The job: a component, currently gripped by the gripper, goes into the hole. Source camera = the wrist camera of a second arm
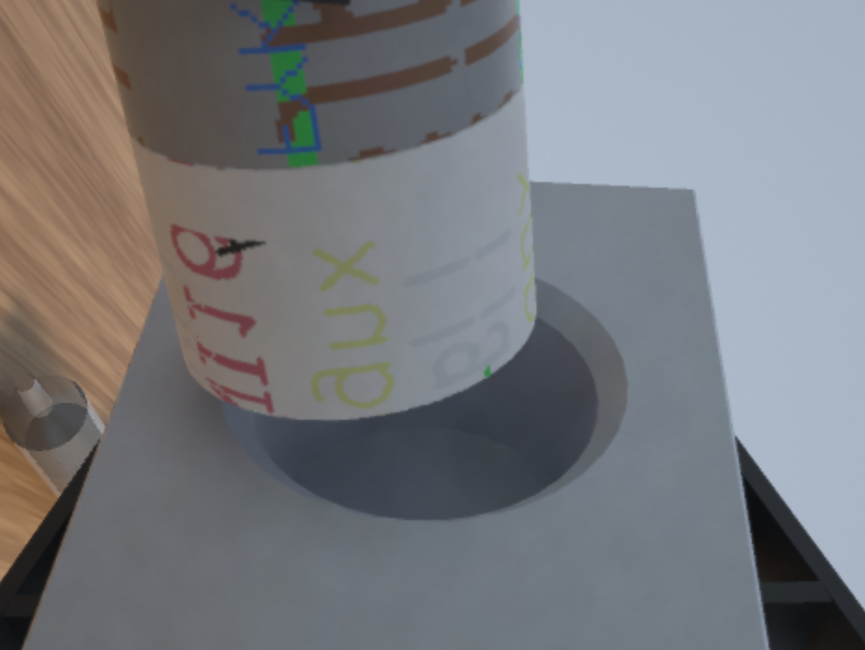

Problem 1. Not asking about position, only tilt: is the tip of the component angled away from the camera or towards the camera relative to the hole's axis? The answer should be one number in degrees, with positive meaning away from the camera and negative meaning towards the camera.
-9
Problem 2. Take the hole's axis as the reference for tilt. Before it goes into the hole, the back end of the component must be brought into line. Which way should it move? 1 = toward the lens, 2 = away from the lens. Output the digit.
1
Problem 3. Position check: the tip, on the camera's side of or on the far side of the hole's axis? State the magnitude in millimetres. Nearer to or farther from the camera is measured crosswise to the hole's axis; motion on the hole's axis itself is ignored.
0.5 mm to the far side
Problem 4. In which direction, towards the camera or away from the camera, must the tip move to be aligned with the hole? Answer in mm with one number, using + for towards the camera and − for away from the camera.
0.5
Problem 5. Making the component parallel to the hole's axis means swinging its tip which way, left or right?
Left
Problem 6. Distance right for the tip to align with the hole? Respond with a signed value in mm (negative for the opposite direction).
4.8
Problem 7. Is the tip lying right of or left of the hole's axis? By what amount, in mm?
4.8 mm left
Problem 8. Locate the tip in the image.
(360, 325)
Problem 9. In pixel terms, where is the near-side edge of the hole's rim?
(429, 500)
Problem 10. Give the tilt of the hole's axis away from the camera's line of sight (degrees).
49
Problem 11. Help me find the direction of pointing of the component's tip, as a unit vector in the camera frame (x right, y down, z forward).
[0.10, 0.82, 0.57]
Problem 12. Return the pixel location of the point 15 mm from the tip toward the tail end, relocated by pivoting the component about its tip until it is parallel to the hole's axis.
(354, 144)
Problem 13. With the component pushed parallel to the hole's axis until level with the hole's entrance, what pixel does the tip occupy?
(361, 368)
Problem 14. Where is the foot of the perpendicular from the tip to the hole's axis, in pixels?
(424, 328)
